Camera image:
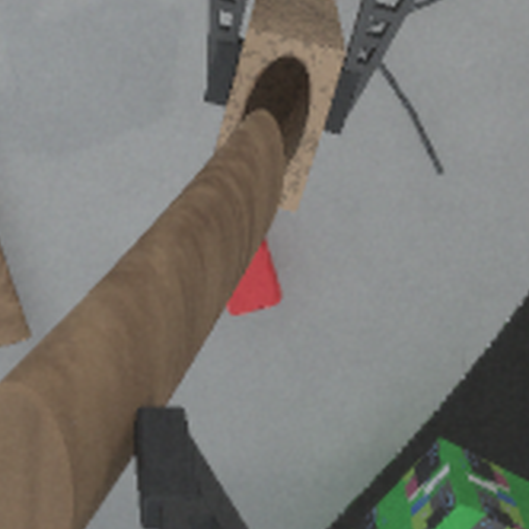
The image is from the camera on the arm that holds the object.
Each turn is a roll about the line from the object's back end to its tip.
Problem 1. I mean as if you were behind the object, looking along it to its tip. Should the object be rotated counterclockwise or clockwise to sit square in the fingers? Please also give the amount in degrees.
Counterclockwise, 0.8 degrees
